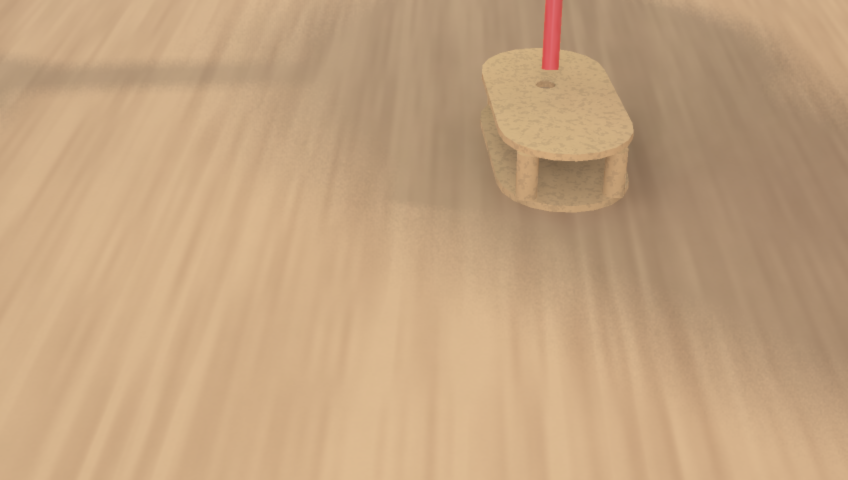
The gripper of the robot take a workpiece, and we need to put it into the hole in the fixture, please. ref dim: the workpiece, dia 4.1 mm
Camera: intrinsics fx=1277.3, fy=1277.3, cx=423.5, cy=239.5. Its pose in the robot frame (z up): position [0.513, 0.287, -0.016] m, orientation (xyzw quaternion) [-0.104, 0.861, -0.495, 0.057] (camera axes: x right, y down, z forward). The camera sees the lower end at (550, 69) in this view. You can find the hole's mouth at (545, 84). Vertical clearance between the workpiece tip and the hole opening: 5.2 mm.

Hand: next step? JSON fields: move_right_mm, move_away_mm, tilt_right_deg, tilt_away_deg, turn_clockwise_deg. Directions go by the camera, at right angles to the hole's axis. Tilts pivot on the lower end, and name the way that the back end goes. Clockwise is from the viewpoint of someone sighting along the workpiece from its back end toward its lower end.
{"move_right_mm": -0.9, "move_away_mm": 2.8, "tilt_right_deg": 0, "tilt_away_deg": -17, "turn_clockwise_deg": 0}
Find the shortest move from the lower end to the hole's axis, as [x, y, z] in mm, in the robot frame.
[1.3, -2.7, 0.0]
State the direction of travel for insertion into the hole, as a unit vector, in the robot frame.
[0.00, 0.00, -1.00]
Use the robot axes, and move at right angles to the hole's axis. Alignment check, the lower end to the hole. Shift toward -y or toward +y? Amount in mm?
2.7 mm -y
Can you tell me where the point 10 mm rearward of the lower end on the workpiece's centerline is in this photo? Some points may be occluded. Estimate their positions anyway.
(552, 27)
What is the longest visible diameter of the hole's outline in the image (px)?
19
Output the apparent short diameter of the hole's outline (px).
8
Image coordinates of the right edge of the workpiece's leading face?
(558, 69)
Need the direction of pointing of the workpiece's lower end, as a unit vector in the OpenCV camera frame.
[-0.03, 0.97, 0.24]
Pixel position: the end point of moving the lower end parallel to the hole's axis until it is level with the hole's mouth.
(548, 89)
